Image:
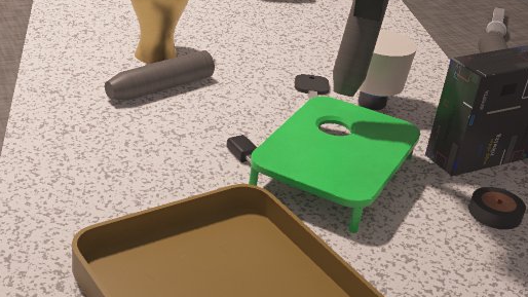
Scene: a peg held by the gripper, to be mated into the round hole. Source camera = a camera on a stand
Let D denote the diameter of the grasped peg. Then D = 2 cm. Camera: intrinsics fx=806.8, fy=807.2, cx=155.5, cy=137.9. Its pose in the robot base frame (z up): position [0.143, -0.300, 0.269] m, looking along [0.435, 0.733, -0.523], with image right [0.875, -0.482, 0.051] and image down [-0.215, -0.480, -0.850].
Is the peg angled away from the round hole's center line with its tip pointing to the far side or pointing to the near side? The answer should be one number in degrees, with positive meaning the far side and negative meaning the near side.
-20
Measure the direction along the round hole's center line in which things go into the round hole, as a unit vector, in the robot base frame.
[0.00, 0.00, -1.00]
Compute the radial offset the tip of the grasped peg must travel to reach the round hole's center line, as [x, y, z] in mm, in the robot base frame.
[-4.0, -2.5, 0.0]
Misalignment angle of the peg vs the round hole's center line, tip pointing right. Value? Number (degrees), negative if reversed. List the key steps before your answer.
Tip at [343, 94]
30 mm back along its center line: [357, 45]
If it were straight, that would be at [352, 49]
The difference has a component of 4.7 px right
At about 1.73 px/mm, that's 4.7 / 1.73 = 2.7 mm
Its top leans asin(2.7 / 30) = 5° that way, so its tip points left
Answer: -5
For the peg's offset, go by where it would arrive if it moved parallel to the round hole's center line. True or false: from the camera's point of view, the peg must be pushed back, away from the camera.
False
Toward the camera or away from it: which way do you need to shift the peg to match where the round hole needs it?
Toward
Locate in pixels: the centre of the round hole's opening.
[335, 125]
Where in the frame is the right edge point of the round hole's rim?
[352, 128]
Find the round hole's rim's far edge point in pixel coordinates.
[336, 117]
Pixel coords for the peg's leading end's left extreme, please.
[333, 91]
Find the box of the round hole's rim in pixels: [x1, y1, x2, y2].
[318, 117, 352, 134]
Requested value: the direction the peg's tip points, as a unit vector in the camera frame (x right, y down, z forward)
[-0.23, 0.95, 0.22]
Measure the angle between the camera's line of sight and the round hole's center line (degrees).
61°
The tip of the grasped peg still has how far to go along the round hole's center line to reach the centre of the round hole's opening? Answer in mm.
19.9 mm
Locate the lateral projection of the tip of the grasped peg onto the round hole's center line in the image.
[340, 97]
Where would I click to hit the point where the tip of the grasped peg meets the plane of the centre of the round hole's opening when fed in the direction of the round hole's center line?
[337, 122]
